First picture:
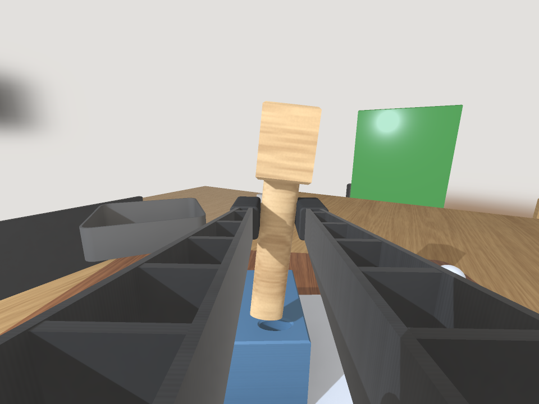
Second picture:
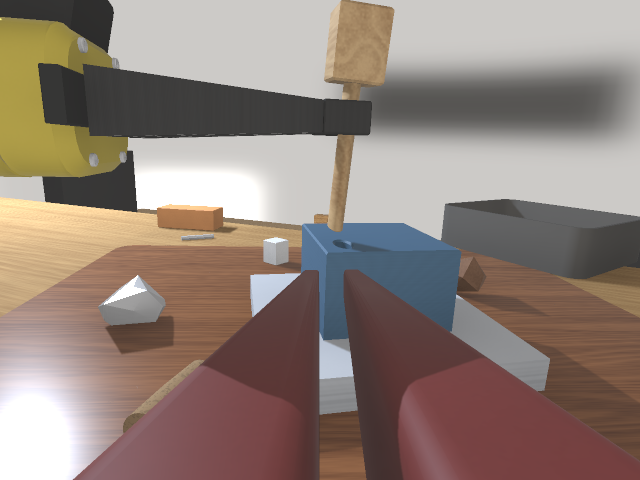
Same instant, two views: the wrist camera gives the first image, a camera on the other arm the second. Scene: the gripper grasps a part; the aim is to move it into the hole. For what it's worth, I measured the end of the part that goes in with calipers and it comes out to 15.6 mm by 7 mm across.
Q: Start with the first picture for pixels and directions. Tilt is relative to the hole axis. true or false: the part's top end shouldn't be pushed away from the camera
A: true
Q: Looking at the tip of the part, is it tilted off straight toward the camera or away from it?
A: Toward
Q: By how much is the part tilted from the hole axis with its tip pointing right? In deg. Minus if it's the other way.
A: -5
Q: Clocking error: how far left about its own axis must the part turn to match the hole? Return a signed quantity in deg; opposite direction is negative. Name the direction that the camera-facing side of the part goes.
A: -2
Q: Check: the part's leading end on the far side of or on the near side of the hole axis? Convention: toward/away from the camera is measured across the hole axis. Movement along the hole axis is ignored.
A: near side
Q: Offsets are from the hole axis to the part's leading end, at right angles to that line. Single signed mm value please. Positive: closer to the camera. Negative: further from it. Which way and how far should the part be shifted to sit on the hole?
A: -3.5
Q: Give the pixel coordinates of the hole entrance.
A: (275,323)
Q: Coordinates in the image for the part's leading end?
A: (266,316)
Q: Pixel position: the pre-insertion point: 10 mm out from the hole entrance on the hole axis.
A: (276,306)
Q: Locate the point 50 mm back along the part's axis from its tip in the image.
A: (277,215)
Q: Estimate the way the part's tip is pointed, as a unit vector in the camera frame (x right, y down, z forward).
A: [-0.11, 0.98, 0.17]
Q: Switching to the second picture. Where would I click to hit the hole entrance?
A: (343,244)
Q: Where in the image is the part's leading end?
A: (334,227)
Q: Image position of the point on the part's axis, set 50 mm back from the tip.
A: (347,121)
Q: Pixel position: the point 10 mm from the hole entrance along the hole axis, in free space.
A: (344,223)
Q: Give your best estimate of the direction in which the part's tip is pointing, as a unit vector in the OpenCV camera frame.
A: [-0.10, 0.94, 0.31]
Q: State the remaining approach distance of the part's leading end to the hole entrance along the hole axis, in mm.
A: 7.1 mm
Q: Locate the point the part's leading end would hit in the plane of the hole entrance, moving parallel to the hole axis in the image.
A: (334,241)
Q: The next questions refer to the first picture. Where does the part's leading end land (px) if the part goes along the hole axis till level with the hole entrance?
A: (265,328)
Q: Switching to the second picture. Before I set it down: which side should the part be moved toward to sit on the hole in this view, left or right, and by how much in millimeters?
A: Right, 4.4 millimeters
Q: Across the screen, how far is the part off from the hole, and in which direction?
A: 4.4 mm to the left
